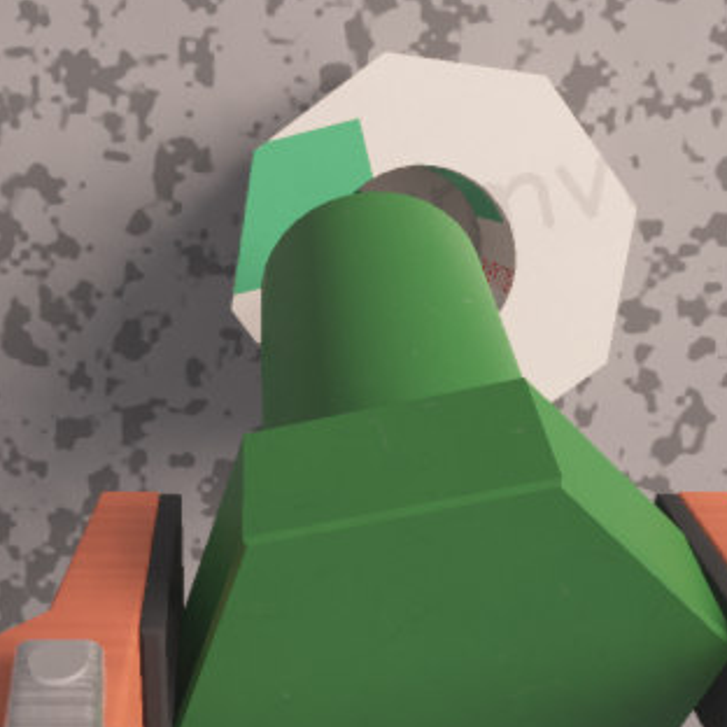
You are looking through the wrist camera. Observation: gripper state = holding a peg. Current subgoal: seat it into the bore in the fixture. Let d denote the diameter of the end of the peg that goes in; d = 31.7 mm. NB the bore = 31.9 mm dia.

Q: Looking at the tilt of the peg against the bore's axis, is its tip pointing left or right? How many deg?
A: right, 1°
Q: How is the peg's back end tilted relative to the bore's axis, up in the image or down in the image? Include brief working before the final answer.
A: Tip at (369, 286)
50 mm back along its center line: (411, 513)
If it were straight, that would be at (426, 342)
The difference has a component of 179.4 px down in the image
At about 9.44 px/mm, that's 179.4 / 9.44 = 19.0 mm
Its back end leans asin(19.0 / 50) = 22° that way, so its tip points up in the image
=> down
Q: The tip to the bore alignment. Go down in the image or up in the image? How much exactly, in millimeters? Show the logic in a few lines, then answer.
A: Tip at (369, 286), bore at (419, 262)
Gap along the axis ≈ 22.7 mm
Pushed straight in, it lands at (354, 270)
Its miss has a component of 8.5 px down in the image
Scale that way ≈ 6.03 px/mm
Offset = 8.5 / 6.03 = 1.4 mm
=> up, 1.4 mm
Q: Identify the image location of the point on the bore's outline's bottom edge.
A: (417, 356)
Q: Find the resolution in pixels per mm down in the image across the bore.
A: 6.0
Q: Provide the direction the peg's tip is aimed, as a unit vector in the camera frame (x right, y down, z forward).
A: [0.00, -0.51, 0.86]
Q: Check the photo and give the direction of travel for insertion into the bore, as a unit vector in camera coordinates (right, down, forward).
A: [-0.01, -0.15, 0.99]
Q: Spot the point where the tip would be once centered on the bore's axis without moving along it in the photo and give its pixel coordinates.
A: (444, 276)
